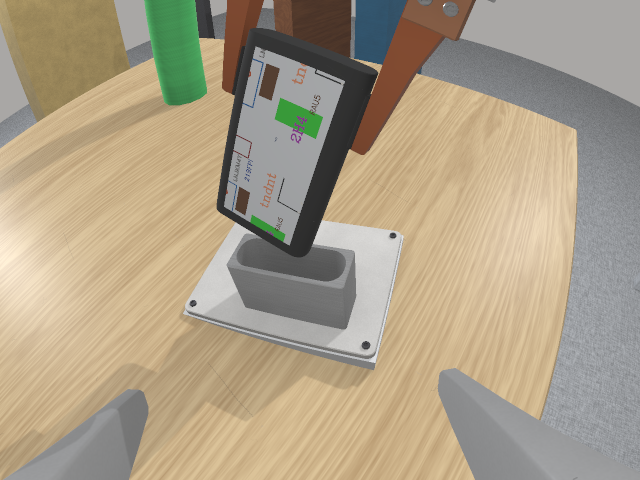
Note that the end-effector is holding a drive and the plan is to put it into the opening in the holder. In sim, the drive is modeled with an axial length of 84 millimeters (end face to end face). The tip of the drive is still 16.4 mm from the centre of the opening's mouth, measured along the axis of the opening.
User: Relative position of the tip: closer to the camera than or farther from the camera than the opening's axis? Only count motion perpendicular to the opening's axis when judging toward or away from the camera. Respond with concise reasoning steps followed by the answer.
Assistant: Tip at (262, 226), opening at (289, 258)
Gap along the axis ≈ 16.4 mm
Pushed straight in, it lands at (269, 250)
Its miss has a component of 13.1 px farther from the camera
Scale that way ≈ 1.49 px/mm
Offset = 13.1 / 1.49 = 8.8 mm
So: farther

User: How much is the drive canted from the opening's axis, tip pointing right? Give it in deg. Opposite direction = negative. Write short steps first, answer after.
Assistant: Tip at (262, 226)
50 mm back along its center line: (287, 130)
If it were straight, that would be at (236, 132)
The difference has a component of 49.8 px right
At about 2.62 px/mm, that's 49.8 / 2.62 = 19.0 mm
Its tail end leans asin(19.0 / 50) = 22° that way, so its tip points left
So: -22

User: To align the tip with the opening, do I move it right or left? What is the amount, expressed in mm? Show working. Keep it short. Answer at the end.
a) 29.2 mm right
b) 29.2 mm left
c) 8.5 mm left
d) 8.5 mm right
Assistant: Tip at (262, 226), opening at (289, 258)
Gap along the axis ≈ 16.4 mm
Pushed straight in, it lands at (269, 250)
Its miss has a component of 17.4 px left
Scale that way ≈ 2.05 px/mm
Offset = 17.4 / 2.05 = 8.5 mm
So: d

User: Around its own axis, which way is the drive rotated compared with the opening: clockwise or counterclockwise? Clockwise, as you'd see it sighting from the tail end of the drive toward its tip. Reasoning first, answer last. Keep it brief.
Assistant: Across its tip, its midline runs from (220, 201) to (307, 253)
Matched to the opening, that would run from (215, 206) to (311, 247)
So it's rolled about 10° clockwise
So: clockwise
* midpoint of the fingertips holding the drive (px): (290, 117)
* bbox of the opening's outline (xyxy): [236, 238, 346, 281]
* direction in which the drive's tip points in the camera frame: [-0.28, 0.72, 0.63]
